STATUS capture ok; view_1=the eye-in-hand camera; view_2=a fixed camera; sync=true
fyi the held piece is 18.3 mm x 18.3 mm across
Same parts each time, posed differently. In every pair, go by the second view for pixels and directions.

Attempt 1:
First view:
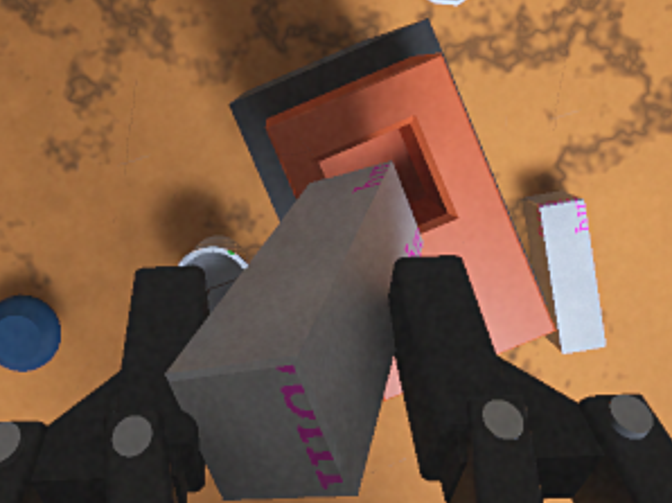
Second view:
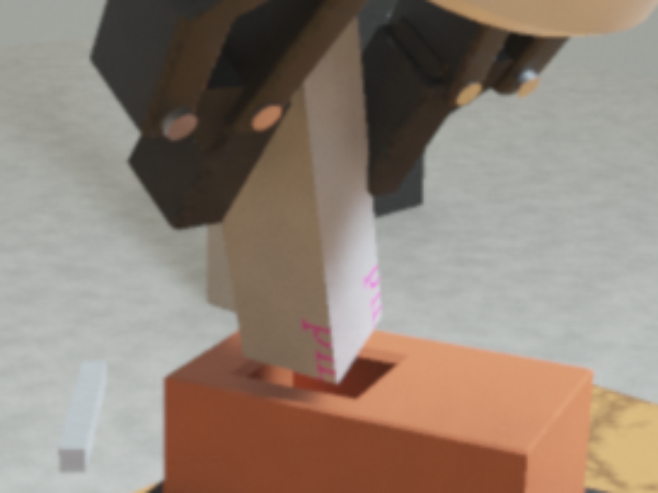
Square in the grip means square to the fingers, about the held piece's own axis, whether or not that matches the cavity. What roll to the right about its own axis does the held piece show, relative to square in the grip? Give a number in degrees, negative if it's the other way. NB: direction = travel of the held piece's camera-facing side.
22
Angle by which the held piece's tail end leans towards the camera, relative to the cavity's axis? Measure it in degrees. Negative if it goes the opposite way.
23
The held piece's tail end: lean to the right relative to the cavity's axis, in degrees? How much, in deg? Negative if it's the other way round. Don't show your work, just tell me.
-6
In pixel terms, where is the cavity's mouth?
(321, 364)
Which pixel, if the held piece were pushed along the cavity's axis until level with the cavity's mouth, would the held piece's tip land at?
(312, 376)
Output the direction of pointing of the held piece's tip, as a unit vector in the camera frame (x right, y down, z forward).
[0.11, 0.79, 0.61]
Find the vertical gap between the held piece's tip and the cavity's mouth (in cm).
0.7 cm

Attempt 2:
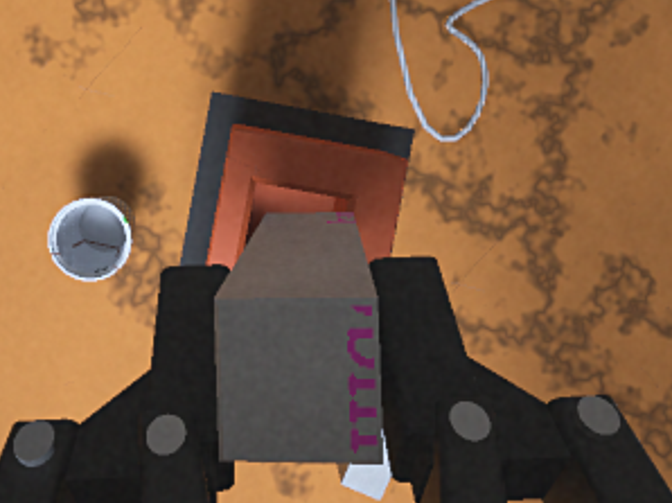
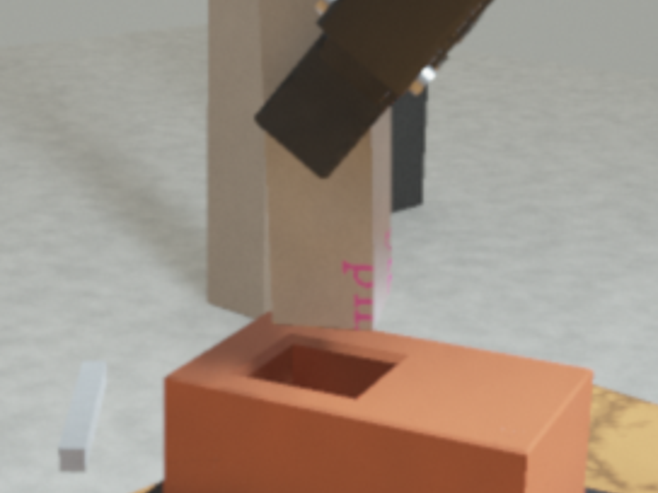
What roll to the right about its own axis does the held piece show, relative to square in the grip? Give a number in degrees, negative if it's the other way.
0
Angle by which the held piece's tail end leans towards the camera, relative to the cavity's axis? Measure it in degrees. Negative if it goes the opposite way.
7
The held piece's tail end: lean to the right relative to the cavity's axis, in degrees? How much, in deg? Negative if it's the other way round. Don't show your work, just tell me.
-3
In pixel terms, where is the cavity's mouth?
(321, 364)
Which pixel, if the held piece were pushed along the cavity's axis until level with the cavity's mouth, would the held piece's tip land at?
(331, 360)
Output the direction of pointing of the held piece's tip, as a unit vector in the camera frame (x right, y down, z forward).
[0.04, 0.93, 0.37]
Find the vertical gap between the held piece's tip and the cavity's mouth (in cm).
1.0 cm
